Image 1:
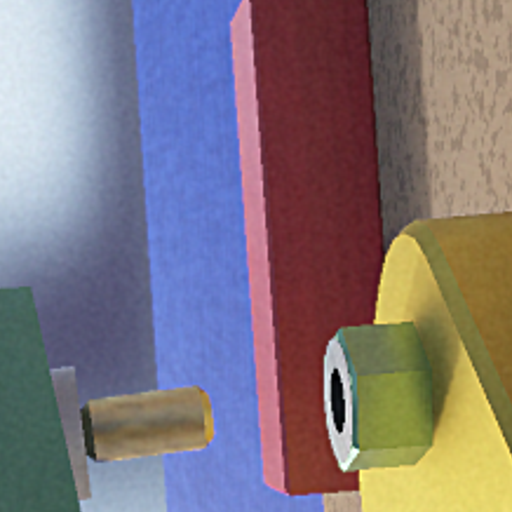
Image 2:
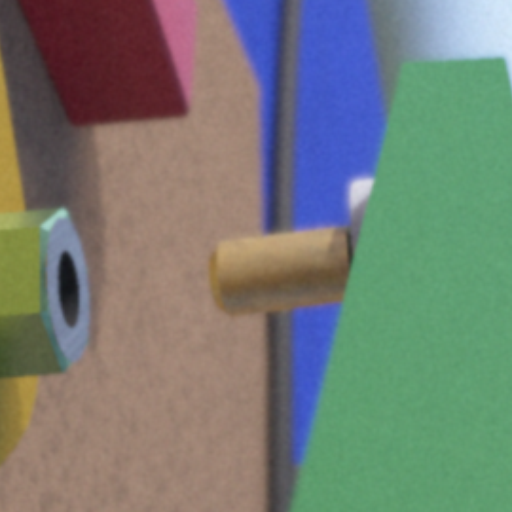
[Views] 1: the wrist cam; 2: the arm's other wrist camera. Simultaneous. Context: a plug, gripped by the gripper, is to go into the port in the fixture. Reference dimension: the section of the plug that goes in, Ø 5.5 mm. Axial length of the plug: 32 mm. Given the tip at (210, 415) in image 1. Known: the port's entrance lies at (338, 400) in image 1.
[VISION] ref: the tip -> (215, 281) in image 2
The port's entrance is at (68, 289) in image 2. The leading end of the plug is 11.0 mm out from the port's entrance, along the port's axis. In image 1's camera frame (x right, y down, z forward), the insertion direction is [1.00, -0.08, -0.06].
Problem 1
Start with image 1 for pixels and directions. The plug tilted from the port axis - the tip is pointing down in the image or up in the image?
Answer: up

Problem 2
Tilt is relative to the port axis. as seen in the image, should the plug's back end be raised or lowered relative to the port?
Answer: it should be raised.

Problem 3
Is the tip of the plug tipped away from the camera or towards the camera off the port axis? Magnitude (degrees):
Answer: 1 degree towards

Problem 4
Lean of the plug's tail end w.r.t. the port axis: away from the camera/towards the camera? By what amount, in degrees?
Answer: 1 degree away

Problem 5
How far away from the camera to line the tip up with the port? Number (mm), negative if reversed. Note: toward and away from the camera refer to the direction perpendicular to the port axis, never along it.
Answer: +0.6

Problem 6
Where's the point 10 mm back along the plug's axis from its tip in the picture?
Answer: (94, 431)

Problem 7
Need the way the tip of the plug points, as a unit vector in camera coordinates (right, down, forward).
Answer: [0.99, -0.13, -0.08]

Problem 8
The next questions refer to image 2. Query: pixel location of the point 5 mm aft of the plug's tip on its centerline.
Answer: (282, 272)

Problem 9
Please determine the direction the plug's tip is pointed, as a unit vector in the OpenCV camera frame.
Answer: [-0.99, 0.13, 0.09]

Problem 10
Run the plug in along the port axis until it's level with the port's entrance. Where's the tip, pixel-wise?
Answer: (66, 293)

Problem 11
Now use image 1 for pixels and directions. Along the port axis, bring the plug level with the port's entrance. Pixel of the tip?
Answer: (339, 404)
